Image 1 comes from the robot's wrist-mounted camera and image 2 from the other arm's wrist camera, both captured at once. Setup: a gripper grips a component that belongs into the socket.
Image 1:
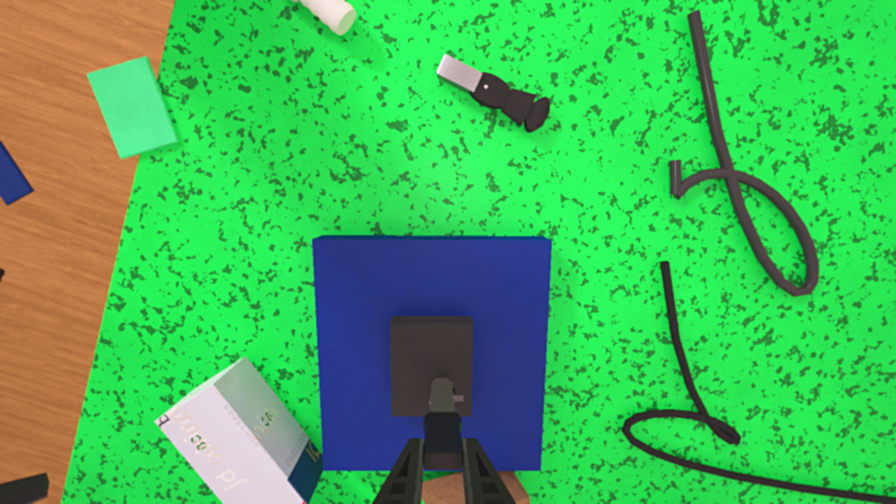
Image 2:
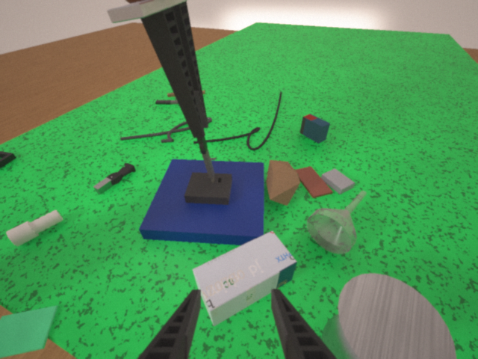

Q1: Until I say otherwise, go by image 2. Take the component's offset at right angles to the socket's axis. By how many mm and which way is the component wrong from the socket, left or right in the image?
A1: 7.2 mm left
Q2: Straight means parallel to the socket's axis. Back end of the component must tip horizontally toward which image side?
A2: Right
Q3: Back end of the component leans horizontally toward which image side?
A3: Left
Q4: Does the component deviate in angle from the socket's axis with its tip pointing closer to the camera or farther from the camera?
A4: closer
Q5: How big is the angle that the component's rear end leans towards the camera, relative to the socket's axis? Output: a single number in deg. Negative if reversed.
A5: -2
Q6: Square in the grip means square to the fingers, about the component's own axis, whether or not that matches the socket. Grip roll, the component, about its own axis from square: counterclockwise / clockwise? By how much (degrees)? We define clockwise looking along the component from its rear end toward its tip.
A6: 0 degrees
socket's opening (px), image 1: (447, 392)
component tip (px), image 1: (442, 380)
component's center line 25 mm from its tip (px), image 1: (442, 400)
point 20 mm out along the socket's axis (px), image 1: (447, 414)
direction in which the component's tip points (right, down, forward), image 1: [-0.02, -0.02, 1.00]
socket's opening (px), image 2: (219, 180)
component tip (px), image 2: (213, 180)
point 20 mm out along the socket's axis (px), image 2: (218, 166)
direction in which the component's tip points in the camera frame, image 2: [0.15, 0.75, 0.64]
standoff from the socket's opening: 0.9 mm
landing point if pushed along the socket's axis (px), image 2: (213, 181)
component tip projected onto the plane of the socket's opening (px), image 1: (442, 379)
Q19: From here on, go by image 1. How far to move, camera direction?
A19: 6.7 mm away from the camera.
